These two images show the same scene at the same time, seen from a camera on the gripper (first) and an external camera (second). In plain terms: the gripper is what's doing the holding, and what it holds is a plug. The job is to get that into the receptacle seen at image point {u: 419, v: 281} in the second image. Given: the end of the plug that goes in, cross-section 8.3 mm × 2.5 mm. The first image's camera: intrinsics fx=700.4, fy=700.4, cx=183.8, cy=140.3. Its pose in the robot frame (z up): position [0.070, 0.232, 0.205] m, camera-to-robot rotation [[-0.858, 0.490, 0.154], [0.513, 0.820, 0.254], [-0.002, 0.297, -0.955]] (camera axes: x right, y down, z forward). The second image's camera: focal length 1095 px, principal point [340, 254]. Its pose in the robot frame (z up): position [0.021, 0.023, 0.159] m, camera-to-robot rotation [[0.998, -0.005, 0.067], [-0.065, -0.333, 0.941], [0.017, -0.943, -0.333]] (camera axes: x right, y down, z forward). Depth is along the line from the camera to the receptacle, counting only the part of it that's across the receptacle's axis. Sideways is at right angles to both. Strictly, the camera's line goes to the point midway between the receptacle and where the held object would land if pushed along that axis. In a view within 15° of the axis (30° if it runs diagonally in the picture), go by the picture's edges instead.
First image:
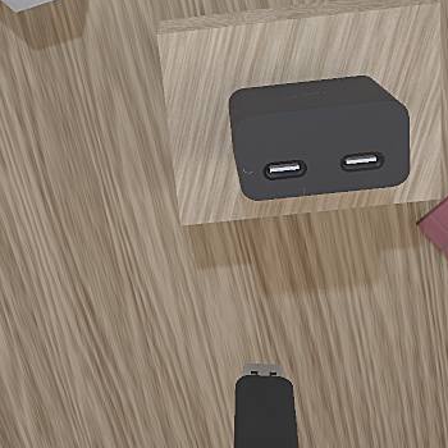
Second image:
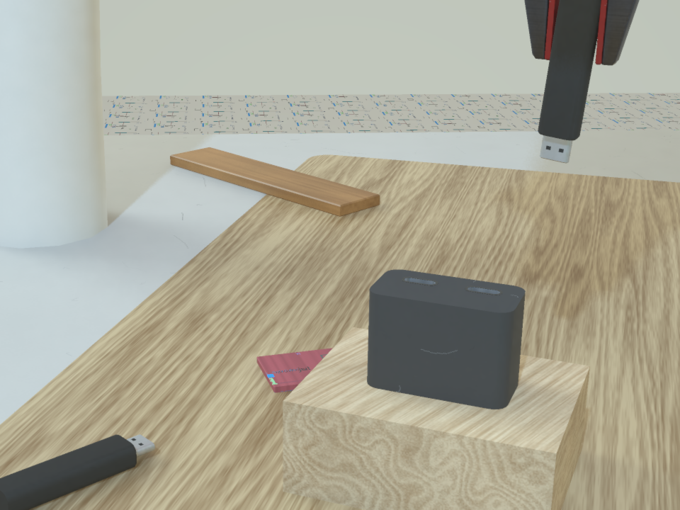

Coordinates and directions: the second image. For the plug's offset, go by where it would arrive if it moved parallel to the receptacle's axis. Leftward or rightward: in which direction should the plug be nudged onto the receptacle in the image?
Leftward
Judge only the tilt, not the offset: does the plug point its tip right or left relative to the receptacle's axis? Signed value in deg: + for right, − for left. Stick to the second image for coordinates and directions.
-5
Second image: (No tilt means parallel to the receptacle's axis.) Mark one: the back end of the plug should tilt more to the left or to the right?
left
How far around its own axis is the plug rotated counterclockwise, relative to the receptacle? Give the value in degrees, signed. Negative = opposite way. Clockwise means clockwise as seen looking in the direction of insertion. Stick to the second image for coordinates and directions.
-6
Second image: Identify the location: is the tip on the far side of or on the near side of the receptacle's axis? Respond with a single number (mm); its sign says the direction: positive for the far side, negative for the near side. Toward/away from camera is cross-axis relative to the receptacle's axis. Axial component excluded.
24.3
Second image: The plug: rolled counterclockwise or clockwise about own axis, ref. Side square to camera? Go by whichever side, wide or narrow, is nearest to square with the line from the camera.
clockwise
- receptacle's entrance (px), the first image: [362, 161]
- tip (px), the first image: [263, 368]
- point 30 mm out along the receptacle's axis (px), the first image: [400, 214]
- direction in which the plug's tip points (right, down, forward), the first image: [0.08, -0.31, 0.95]
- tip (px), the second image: [554, 159]
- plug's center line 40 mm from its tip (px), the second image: [579, 14]
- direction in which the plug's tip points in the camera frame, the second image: [-0.10, 0.93, 0.35]
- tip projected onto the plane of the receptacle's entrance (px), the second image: [545, 259]
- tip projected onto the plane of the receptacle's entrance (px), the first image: [250, 294]
